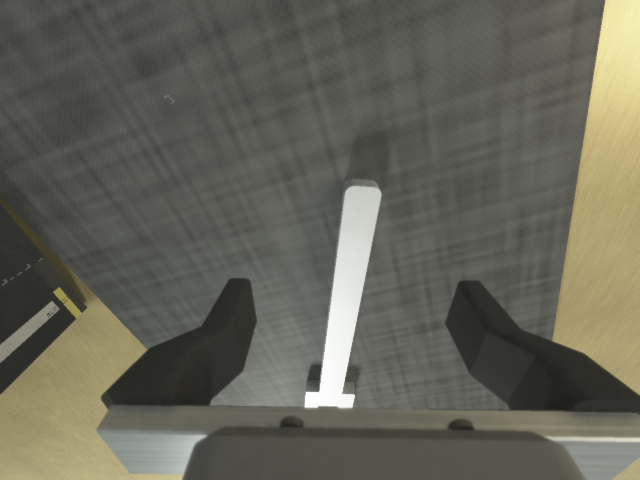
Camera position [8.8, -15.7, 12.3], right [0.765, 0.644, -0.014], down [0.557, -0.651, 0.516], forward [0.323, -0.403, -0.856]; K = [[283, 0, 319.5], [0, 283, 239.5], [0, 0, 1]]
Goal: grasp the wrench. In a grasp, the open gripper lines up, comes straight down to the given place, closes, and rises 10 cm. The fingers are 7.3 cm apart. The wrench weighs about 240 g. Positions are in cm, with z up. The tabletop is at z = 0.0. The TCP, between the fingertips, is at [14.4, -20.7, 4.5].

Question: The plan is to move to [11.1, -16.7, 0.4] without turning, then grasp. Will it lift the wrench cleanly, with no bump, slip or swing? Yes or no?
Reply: No

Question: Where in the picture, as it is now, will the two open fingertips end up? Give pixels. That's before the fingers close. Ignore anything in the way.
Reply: [261, 134] and [444, 135]

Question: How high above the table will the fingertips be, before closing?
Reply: 0.4 cm
